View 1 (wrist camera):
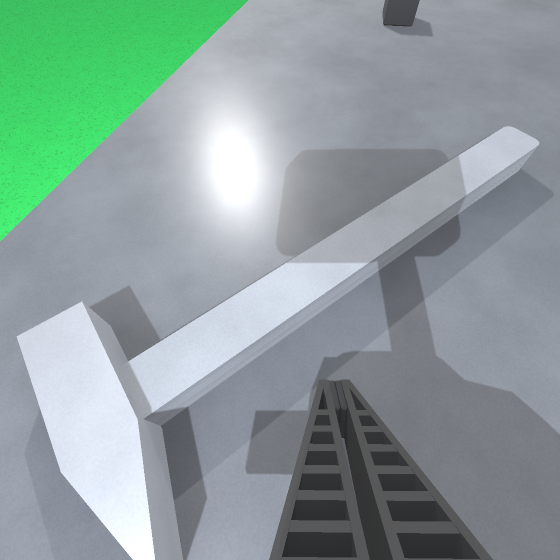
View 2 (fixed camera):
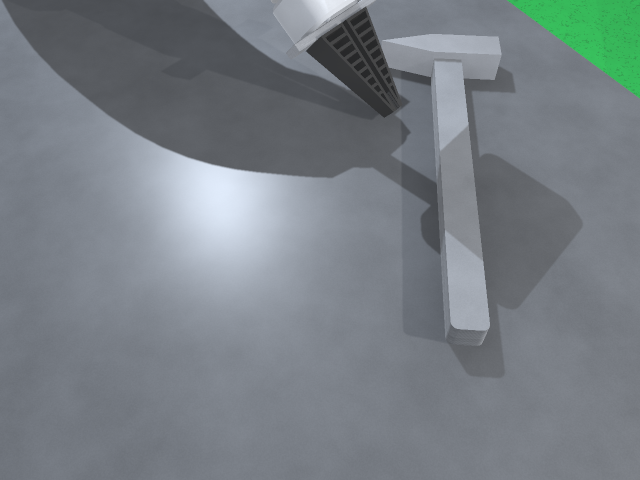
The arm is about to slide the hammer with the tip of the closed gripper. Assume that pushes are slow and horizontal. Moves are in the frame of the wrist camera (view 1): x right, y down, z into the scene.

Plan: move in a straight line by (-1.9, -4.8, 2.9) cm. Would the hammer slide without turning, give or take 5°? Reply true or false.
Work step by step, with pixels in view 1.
The push goes from (333, 393) to (279, 265).
In view 1, it goes mostly up.
The center of mass is at (153, 377).
The push's line passes right of the center of mass.
Pushing up, right of the center of mass, turns it counterclockwise.
Answer: false
